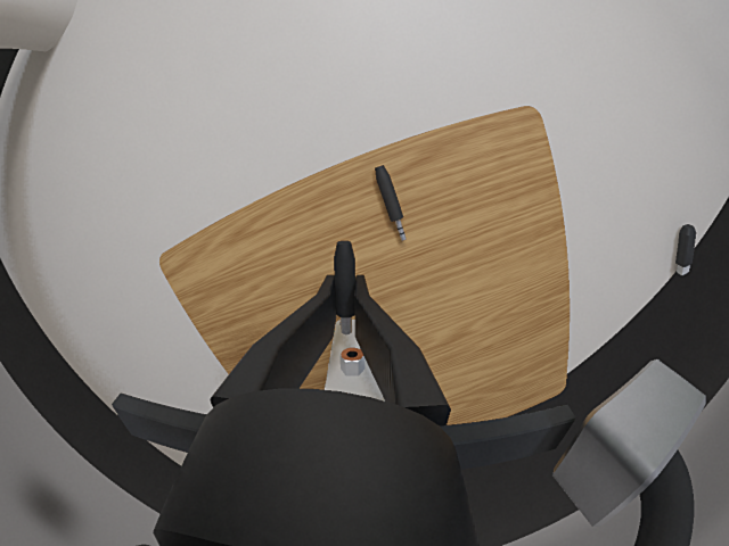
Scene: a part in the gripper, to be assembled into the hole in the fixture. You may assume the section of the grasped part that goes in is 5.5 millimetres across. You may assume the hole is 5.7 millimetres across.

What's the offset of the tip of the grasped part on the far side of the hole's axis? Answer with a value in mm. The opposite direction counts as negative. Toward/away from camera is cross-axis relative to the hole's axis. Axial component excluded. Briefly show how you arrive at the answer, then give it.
Leading end at (346, 332), hole at (352, 354)
Gap along the axis ≈ 12.3 mm
Pushed straight in, it lands at (347, 352)
Its miss has a component of 1.9 px further from the camera
Scale that way ≈ 1.22 px/mm
Offset = 1.9 / 1.22 = 1.6 mm
Answer: 1.6
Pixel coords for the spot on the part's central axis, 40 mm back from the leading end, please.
(344, 253)
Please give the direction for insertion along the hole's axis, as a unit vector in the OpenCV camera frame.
[0.00, 0.92, 0.38]
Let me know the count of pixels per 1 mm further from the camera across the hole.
1.2
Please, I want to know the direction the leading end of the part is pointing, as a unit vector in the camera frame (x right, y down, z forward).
[0.00, 0.92, 0.38]
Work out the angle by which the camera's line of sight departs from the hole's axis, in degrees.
52°
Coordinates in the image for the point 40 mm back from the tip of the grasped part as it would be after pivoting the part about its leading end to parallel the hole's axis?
(344, 253)
